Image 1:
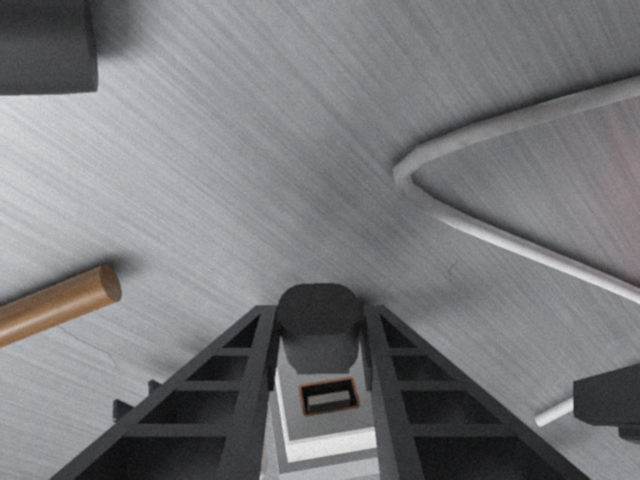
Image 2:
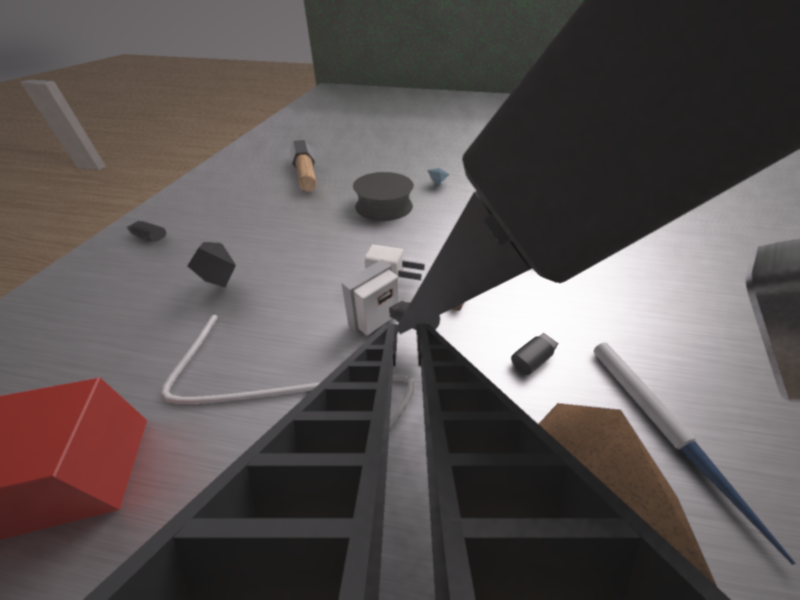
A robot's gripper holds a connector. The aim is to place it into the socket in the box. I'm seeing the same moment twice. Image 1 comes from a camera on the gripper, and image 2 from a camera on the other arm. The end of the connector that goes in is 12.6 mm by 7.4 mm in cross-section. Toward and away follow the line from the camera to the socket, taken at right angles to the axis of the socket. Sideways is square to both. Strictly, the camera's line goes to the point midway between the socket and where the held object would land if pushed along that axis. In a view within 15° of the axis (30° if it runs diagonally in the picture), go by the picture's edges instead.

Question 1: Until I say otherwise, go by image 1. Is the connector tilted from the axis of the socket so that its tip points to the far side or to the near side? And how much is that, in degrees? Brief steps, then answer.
Tip at (323, 359)
30 mm back along its center line: (318, 311)
If it were straight, that would be at (322, 279)
The difference has a component of 29.0 px to the near side
At about 3.84 px/mm, that's 29.0 / 3.84 = 7.6 mm
Its tail end leans asin(7.6 / 30) = 15° that way, so its tip points to the far side
Final answer: 15° to the far side
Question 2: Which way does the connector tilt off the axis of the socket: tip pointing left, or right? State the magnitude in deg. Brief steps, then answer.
Tip at (323, 359)
30 mm back along its center line: (318, 311)
If it were straight, that would be at (322, 279)
The difference has a component of 4.1 px left
At about 4.88 px/mm, that's 4.1 / 4.88 = 0.8 mm
Its tail end leans asin(0.8 / 30) = 2° that way, so its tip points right
Final answer: 2° right
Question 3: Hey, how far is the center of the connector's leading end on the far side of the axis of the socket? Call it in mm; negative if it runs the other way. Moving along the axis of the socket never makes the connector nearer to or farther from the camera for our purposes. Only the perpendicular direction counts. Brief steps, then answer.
Image 1: tip at (323, 359), socket at (328, 396)
Image 2: tip at (395, 308), socket at (385, 296)
Let g be the gap along the axis, d the offset away from image 1's camera, and s the offset to the right in image 1
s ≈ -1.4 mm
In image 1 it looks 8.6 mm out along the axis: 0.5 g + 0.86 d + 0.01 s = 8.6
In image 2 it looks 10.2 mm out along the axis: 0.83 g + 0.4 d - 0.38 s = 10.2
Solving: g = 9.5 mm, d = 4.5 mm
Final answer: 4.5
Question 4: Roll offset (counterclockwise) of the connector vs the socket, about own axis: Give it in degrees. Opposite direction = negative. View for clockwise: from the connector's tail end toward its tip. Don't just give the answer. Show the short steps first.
Across its tip, its midline runs from (296, 359) to (349, 359)
Matched to the socket, that would run from (297, 364) to (348, 354)
So it's rolled about 10° clockwise
Final answer: -10
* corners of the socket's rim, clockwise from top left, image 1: (300, 386), (351, 378), (358, 405), (305, 414)
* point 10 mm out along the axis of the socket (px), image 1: (329, 374)
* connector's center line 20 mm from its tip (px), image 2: (418, 318)
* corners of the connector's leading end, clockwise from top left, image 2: (388, 307), (401, 300), (402, 309), (389, 317)
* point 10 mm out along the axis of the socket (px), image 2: (395, 304)
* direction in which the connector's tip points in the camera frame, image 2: [-0.73, -0.27, 0.63]
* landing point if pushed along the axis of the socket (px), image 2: (386, 301)
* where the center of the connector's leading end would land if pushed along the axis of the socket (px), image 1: (323, 380)
